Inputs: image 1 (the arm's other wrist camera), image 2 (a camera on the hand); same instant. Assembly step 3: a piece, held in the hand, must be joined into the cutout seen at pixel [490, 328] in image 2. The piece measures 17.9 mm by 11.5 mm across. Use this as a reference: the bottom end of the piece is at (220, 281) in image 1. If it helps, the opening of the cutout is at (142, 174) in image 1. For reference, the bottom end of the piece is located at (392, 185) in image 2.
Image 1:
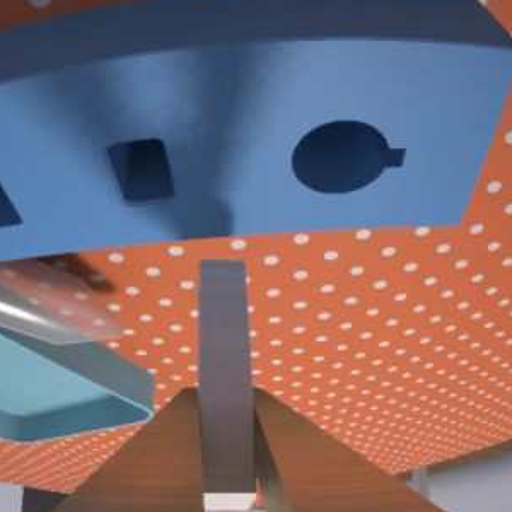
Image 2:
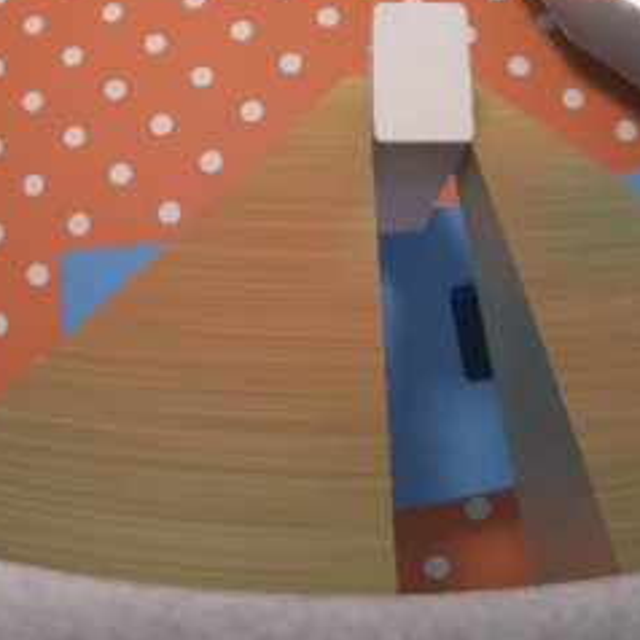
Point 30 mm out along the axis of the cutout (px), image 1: (133, 279)
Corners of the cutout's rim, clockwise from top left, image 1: (104, 148), (162, 140), (176, 200), (125, 205)
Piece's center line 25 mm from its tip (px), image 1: (222, 367)
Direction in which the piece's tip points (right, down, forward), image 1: [0.01, -0.86, 0.50]
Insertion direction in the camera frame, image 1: [0.00, -0.89, 0.46]
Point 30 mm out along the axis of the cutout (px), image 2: (523, 308)
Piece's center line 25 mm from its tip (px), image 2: (402, 147)
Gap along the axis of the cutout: 12.4 mm
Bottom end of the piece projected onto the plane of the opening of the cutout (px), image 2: (389, 202)
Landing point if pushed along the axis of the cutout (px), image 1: (219, 244)
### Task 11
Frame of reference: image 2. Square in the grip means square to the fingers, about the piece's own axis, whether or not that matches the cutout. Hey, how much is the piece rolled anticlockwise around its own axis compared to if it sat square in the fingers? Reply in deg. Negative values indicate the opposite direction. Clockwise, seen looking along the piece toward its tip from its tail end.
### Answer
0
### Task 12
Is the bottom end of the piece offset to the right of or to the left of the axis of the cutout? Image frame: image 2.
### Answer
Left
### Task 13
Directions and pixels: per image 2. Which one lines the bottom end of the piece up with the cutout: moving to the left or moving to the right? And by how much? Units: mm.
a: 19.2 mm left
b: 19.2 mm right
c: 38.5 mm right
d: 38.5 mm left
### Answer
b
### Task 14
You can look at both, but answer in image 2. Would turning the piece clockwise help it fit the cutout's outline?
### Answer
No.
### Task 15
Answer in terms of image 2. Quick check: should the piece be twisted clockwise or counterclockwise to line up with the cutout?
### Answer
counterclockwise
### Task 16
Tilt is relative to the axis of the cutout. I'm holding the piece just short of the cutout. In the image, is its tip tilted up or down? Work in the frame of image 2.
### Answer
Up
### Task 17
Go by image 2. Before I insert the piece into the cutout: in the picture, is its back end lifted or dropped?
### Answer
Dropped
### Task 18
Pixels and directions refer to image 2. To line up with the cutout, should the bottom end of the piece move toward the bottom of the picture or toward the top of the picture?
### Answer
Down
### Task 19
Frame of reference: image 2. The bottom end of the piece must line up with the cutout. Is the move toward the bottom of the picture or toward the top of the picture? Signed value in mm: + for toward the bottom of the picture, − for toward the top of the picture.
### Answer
26.3
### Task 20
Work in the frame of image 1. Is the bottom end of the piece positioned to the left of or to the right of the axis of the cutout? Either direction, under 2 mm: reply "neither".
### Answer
Right
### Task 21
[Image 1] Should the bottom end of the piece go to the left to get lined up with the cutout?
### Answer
Yes
